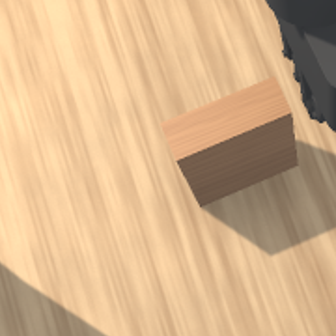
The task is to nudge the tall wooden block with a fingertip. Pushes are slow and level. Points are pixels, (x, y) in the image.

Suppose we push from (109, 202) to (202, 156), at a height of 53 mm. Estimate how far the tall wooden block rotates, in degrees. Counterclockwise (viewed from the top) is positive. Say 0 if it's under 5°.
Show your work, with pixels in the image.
In the image, it goes mostly right.
The center of mass is at (234, 146). Projected to the push's height, it's at (233, 140).
The push's line passes through the center of mass.
Pushing right, through the center of mass, slides it with almost no turn.
Answer: 0
